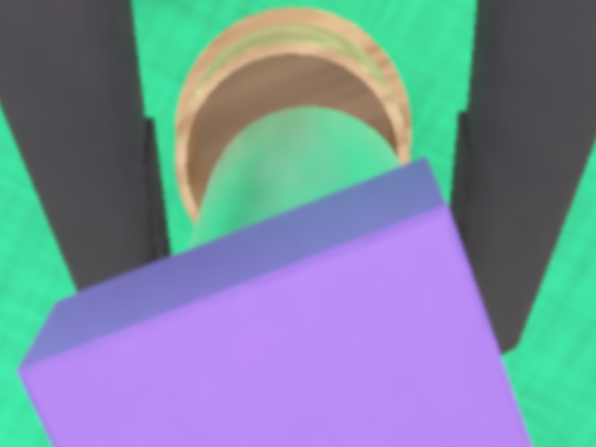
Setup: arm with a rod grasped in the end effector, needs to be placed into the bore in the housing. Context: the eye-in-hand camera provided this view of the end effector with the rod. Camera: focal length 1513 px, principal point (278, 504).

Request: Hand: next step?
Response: Shift the rod 2.1 mm left. Then guide it straight in.
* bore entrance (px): (292, 163)
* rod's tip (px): (308, 212)
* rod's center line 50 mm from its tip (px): (309, 326)
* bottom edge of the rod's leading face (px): (307, 312)
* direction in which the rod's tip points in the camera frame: [0.02, -0.39, 0.92]
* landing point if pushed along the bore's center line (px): (307, 167)
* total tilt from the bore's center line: 0°
